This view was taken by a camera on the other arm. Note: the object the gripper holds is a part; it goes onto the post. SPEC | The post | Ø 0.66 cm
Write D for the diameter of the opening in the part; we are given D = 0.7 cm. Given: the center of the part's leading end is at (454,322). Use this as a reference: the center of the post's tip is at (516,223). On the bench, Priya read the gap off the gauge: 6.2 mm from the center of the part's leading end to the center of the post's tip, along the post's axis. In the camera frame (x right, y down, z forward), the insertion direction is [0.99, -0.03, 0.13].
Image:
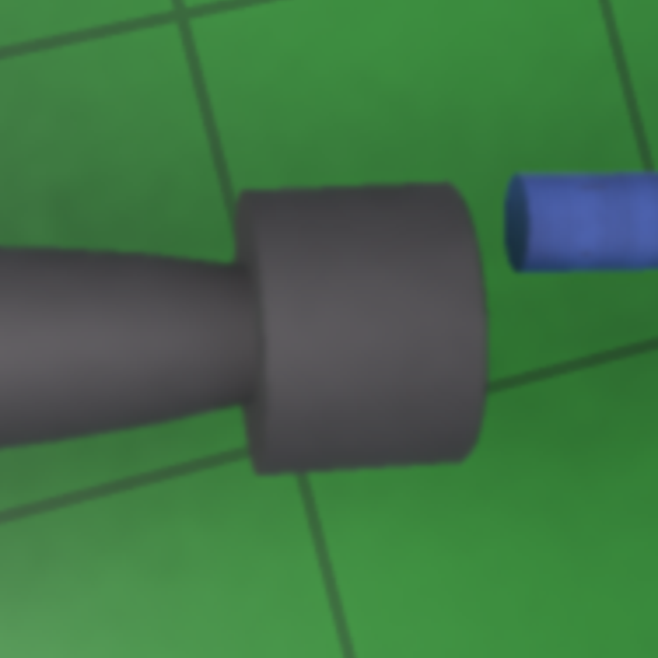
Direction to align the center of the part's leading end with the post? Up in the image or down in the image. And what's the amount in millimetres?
6.2 mm up

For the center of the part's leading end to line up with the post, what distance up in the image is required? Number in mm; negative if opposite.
6.2
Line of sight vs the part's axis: 77°
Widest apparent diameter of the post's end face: 99 px
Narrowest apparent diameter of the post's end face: 26 px
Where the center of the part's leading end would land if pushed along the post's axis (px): (552,319)

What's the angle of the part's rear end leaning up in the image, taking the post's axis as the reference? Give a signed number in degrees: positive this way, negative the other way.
-1

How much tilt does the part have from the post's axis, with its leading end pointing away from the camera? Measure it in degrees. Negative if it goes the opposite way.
0
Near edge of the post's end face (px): (529,222)
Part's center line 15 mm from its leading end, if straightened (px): (211,329)
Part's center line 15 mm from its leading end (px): (211,335)

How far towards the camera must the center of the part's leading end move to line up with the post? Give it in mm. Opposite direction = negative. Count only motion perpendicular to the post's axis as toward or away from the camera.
-8.1

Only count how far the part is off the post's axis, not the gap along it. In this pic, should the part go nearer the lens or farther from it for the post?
Farther
